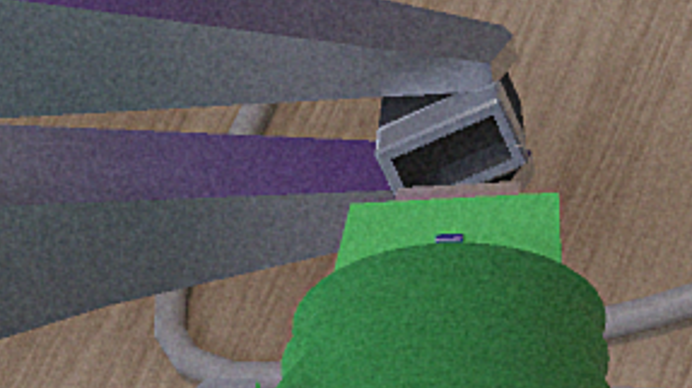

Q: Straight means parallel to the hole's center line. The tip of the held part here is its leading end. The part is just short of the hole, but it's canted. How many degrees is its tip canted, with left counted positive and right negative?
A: -2°
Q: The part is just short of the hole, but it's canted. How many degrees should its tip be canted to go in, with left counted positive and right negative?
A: +2°
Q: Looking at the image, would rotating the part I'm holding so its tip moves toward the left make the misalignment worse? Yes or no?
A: No
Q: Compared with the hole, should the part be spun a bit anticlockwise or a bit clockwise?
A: anticlockwise
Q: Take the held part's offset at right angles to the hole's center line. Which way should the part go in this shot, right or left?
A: It should go left.
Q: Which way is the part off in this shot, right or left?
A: It's off to the right.
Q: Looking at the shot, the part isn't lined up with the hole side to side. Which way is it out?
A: Right
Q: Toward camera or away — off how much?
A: 4 mm toward the camera.
